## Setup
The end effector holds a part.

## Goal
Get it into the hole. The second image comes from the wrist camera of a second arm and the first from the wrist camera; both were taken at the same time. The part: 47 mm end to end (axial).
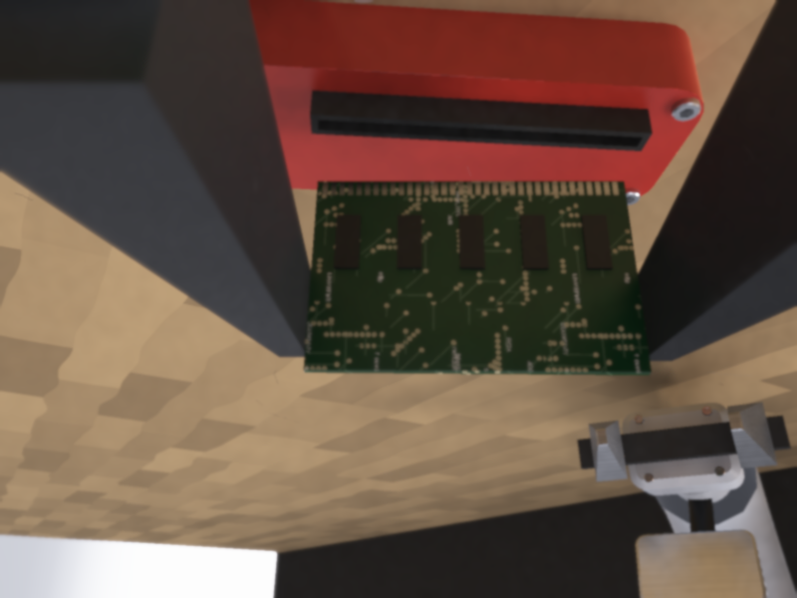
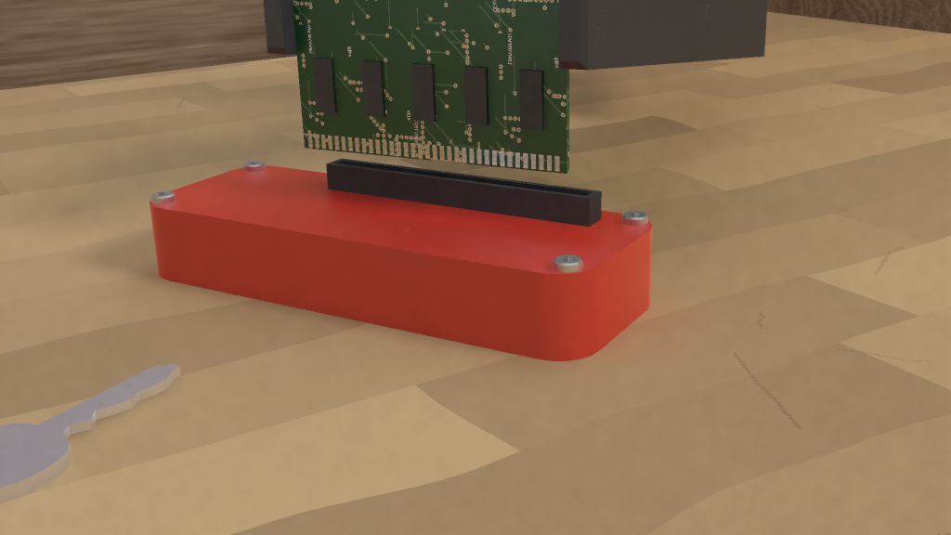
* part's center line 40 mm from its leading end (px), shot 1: (475, 340)
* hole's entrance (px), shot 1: (480, 133)
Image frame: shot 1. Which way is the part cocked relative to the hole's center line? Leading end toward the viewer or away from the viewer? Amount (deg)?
toward, 1°
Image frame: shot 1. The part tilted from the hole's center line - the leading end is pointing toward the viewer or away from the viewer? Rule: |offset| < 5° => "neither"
neither
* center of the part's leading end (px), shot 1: (469, 182)
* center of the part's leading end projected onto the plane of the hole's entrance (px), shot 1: (469, 159)
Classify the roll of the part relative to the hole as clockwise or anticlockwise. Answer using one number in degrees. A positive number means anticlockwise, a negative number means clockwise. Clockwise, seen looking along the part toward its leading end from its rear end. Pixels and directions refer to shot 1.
5
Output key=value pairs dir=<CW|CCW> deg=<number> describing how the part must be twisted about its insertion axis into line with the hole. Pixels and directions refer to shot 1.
dir=CW deg=5
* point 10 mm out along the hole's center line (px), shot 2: (454, 138)
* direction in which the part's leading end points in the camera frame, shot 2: [0.03, 0.94, 0.35]
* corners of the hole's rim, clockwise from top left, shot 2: (334, 163), (342, 160), (592, 192), (586, 195)
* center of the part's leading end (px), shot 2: (430, 159)
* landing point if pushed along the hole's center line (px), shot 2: (431, 185)
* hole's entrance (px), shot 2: (456, 176)
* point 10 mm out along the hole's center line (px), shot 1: (482, 169)
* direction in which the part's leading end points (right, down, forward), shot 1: [0.01, -0.91, 0.41]
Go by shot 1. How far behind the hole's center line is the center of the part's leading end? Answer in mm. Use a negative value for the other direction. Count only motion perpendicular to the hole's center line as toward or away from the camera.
9.5
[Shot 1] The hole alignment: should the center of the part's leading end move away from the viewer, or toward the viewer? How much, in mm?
toward, 9.5 mm
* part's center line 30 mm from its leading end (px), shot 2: (424, 35)
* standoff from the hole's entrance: 6.6 mm
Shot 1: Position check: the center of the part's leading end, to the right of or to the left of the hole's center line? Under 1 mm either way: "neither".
left
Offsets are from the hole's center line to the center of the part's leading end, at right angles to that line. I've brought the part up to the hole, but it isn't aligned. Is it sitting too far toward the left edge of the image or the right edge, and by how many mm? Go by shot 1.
The left edge, 2.9 mm
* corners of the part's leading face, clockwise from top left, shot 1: (323, 180), (617, 180), (616, 184), (324, 184)
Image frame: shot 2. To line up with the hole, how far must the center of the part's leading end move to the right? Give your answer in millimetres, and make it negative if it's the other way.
6.3
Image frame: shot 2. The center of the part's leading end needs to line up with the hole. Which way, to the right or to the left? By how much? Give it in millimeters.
right, 6.3 mm
